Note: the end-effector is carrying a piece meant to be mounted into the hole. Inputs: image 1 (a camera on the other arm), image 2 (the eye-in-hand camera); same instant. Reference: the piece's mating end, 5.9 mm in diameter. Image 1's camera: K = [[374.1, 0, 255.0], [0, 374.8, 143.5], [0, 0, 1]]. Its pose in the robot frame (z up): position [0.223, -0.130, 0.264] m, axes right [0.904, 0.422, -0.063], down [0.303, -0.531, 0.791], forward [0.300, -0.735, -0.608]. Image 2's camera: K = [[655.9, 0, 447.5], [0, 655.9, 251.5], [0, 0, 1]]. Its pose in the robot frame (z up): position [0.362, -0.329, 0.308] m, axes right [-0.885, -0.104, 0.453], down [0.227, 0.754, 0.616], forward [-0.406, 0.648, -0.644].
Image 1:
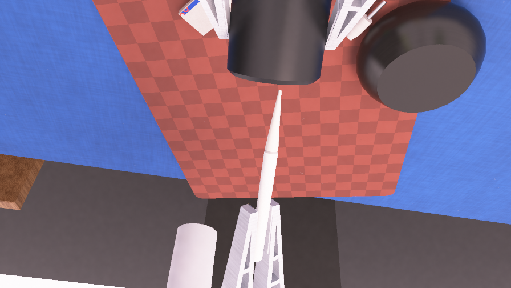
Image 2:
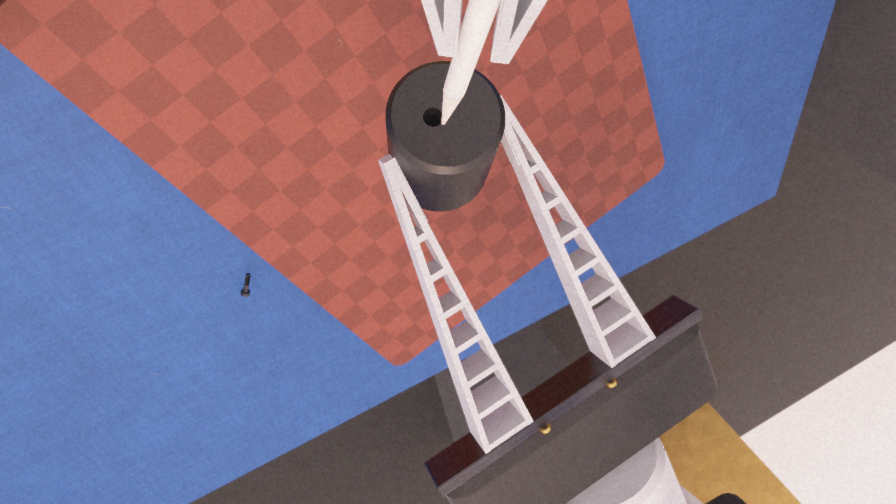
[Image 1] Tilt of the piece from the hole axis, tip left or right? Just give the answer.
Right

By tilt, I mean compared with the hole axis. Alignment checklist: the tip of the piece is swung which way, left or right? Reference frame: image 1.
right

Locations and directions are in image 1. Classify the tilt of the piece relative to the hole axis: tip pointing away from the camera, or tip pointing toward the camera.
Away

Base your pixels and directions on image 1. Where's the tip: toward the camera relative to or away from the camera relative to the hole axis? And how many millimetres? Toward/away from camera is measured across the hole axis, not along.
Toward, 5 mm

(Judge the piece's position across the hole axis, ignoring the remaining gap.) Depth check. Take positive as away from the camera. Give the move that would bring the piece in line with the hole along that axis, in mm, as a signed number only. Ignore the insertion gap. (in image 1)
+5
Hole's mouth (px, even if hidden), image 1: (282, 76)
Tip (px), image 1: (280, 90)
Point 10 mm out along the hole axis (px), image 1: (279, 100)
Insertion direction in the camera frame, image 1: [0.09, -0.94, -0.34]
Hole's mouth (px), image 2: (433, 117)
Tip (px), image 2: (443, 122)
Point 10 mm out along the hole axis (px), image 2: (434, 104)
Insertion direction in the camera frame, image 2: [-0.06, 0.19, 0.98]
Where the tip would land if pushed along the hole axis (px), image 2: (442, 128)
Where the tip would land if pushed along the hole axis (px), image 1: (281, 78)

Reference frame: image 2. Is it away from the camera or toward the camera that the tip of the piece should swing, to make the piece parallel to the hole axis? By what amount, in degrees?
Toward, 2 degrees

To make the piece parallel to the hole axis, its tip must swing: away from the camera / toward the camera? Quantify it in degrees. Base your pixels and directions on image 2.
Toward, 2 degrees
